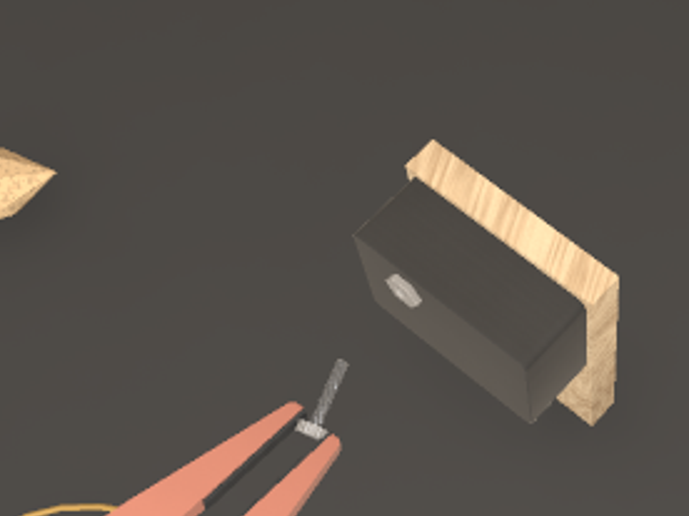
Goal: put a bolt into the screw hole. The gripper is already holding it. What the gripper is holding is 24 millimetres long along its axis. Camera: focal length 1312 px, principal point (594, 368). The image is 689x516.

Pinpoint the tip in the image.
(343, 361)

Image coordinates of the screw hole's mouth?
(400, 293)

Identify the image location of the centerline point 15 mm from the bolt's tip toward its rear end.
(322, 407)

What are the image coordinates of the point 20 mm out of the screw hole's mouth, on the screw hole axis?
(355, 338)

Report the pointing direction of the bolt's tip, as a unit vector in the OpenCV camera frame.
[0.37, -0.91, 0.19]

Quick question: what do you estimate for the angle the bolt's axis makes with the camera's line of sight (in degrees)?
83

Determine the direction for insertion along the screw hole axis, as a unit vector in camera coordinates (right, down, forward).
[0.64, -0.70, 0.32]

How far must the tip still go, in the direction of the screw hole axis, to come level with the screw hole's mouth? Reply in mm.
27.3 mm

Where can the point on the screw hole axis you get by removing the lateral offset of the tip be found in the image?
(337, 355)

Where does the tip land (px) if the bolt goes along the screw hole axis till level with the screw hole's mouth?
(405, 299)

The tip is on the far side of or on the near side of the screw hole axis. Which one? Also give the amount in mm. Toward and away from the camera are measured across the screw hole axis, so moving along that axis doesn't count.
Unclear from this view: probably between 9.0 mm to the near side and 4.0 mm to the far side. I'd look again from closer, or from another side.

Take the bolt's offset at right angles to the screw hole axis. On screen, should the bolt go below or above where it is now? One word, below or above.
above

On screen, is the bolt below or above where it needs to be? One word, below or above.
below

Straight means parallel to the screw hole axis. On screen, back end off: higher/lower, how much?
Lower, 21°

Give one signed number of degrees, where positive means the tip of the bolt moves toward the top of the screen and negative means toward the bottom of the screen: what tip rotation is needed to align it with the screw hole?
-21
